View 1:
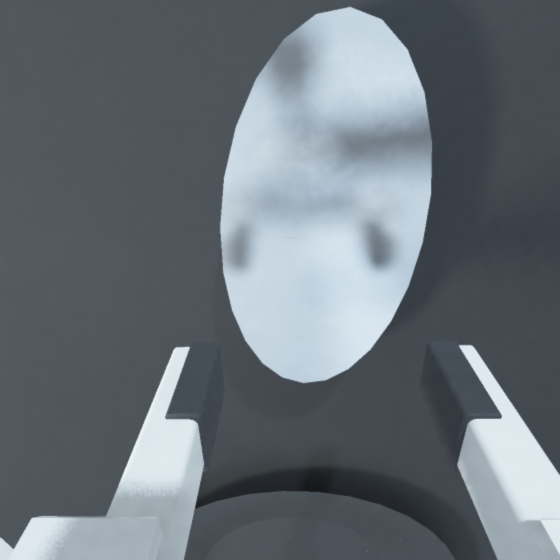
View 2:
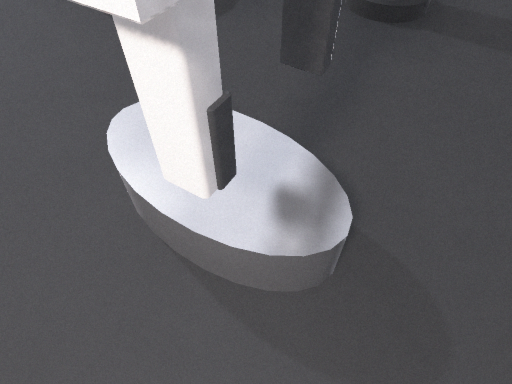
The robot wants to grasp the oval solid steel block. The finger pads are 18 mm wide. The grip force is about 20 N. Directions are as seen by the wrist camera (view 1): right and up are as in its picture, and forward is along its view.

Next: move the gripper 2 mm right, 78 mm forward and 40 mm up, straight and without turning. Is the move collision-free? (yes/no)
no

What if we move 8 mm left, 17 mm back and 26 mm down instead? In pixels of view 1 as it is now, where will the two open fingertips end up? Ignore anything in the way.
[187, 471] and [416, 472]

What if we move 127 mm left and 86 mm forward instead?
[8, 333] and [128, 332]

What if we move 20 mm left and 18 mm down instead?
[161, 421] and [359, 421]

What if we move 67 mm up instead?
[222, 163] and [422, 159]

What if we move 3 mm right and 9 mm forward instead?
[235, 362] and [422, 361]

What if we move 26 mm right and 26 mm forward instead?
[299, 353] and [466, 352]

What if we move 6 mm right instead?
[241, 368] and [440, 367]

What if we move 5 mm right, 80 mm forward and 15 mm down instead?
[254, 363] and [379, 362]
